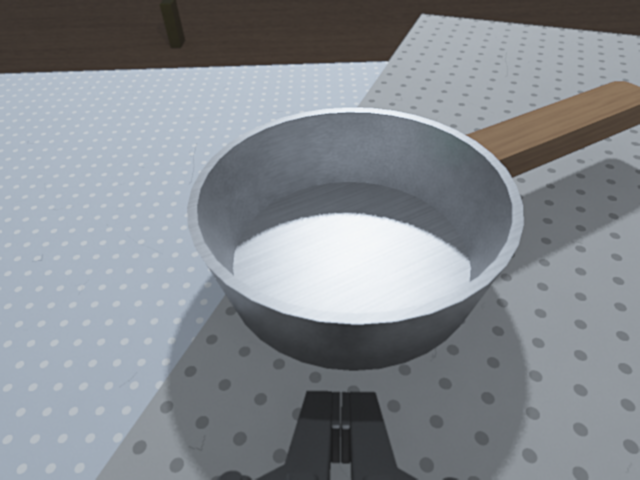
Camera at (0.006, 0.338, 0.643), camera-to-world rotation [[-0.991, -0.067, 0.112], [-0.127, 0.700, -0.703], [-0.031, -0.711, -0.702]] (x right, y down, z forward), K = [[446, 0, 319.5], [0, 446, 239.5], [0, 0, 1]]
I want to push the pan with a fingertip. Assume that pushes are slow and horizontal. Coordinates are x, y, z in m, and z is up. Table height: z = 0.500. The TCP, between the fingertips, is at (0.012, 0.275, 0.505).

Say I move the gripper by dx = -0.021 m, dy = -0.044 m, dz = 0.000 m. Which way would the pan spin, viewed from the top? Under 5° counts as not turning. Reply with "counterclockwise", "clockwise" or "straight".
counterclockwise

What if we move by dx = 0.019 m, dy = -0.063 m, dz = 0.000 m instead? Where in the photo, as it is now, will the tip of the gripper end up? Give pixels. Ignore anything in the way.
(309, 258)

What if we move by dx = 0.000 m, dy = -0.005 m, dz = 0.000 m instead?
(342, 393)
